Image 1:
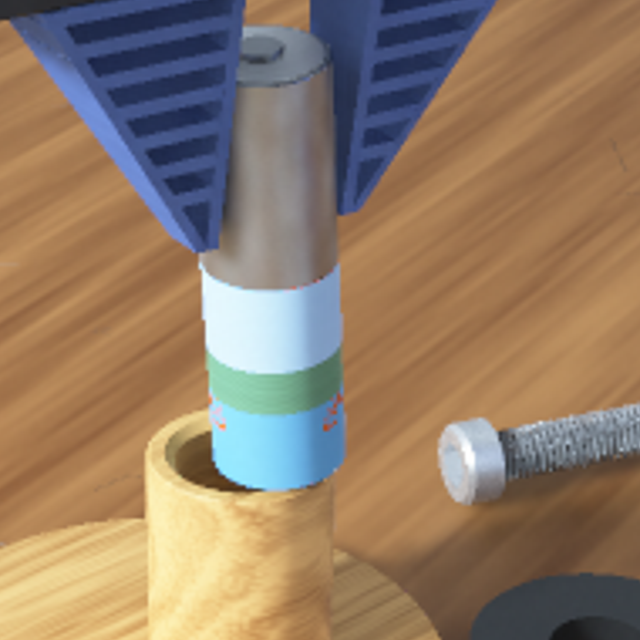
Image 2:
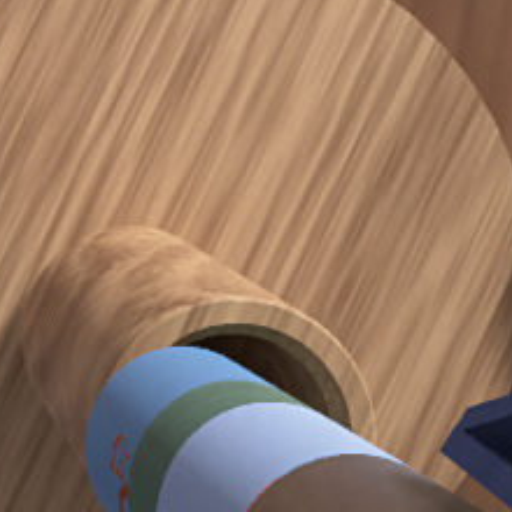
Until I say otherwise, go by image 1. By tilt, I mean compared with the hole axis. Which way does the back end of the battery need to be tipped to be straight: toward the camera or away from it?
The back end needs to be tipped away from the camera.
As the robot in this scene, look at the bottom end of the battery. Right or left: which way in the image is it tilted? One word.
right
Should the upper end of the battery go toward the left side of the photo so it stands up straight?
No
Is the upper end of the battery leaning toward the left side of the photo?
Yes
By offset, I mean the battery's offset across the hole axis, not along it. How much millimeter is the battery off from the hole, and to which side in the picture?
6.0 mm to the right
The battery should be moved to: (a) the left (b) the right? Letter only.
a
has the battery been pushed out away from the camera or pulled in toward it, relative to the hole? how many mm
pulled in toward the camera, 2.0 mm
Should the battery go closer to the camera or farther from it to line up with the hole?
Farther
